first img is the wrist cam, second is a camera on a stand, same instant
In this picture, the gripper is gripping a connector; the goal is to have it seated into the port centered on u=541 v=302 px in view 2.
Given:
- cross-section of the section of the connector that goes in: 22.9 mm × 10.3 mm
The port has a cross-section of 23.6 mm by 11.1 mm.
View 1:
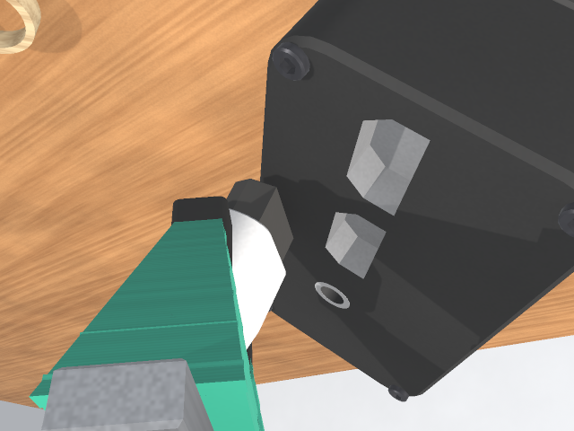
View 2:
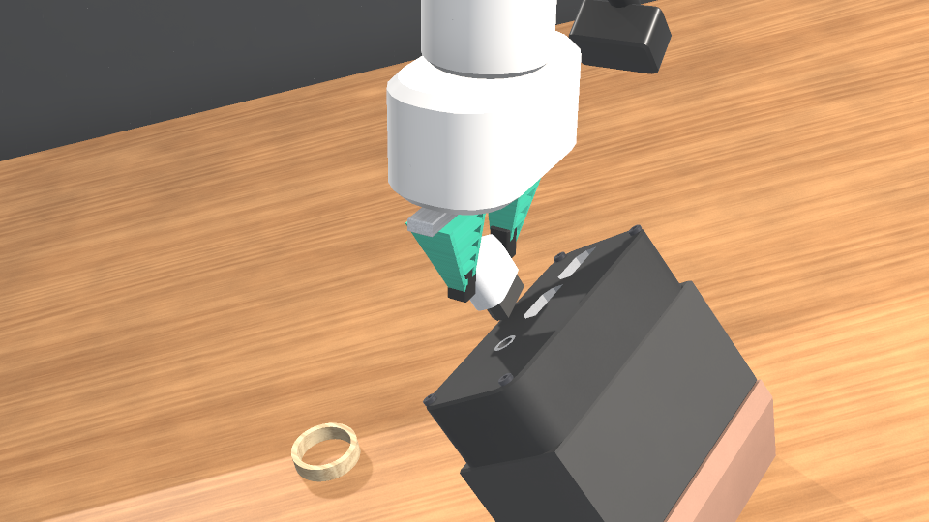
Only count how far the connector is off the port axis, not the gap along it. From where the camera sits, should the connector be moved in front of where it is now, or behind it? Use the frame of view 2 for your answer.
in front
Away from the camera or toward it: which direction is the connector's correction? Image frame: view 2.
Toward the camera.
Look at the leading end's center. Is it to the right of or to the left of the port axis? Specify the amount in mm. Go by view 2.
13 mm left
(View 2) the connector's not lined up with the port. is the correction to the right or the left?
to the right
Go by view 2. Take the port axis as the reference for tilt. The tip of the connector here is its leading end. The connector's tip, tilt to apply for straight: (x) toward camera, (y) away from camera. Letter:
x
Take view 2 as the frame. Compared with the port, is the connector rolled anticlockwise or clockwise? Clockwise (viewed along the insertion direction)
anticlockwise
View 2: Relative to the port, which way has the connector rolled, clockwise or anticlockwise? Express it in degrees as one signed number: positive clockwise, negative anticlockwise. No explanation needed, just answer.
-11.7
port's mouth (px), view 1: x=351, y=243
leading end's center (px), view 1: x=265, y=206
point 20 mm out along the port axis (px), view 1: x=302, y=316
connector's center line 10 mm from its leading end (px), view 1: x=245, y=245
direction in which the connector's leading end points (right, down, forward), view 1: [0.41, -0.83, 0.38]
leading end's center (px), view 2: x=507, y=304
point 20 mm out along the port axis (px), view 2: x=515, y=265
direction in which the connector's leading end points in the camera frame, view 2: [0.51, 0.77, 0.39]
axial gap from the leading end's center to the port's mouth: 4 mm
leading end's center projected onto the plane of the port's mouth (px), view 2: x=512, y=311
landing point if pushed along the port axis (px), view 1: x=274, y=195
